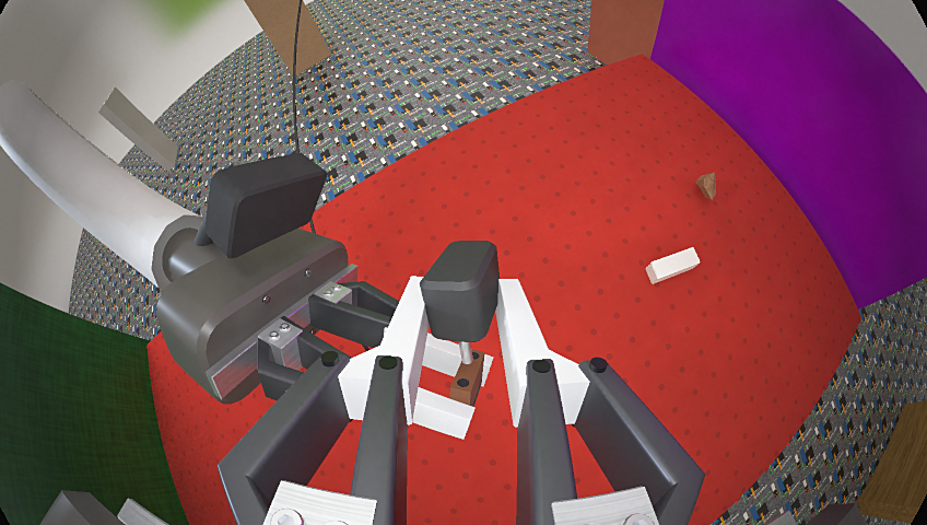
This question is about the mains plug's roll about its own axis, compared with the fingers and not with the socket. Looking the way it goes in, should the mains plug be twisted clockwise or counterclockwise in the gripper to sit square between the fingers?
It should be twisted counterclockwise in the gripper.
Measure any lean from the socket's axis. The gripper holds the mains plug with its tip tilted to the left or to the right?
The tip is tilted to the right.
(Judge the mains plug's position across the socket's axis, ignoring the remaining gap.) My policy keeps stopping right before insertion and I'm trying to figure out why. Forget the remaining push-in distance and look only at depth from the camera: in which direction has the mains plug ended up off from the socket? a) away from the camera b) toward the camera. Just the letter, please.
b
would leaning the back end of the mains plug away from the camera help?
yes
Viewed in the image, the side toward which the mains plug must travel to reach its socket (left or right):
Left
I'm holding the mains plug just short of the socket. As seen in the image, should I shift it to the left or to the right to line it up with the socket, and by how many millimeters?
To the left, 1.6 mm
